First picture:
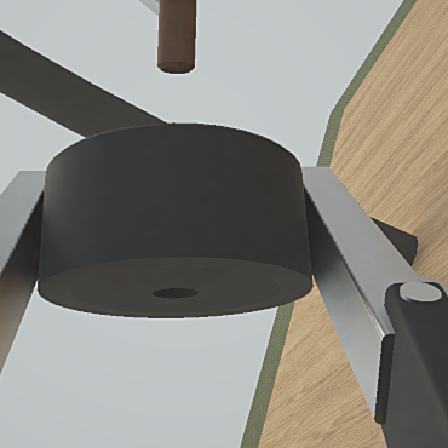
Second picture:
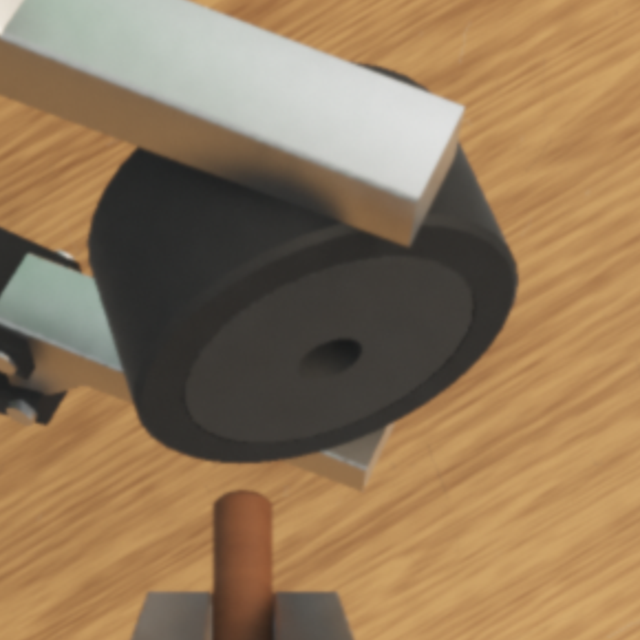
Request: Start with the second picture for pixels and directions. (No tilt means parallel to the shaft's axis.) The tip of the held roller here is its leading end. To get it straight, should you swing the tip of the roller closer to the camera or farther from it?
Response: farther
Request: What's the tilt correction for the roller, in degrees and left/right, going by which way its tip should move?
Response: 17° left
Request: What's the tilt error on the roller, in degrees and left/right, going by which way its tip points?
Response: 17° right
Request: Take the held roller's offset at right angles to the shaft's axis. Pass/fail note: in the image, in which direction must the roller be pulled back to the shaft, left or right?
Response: Left
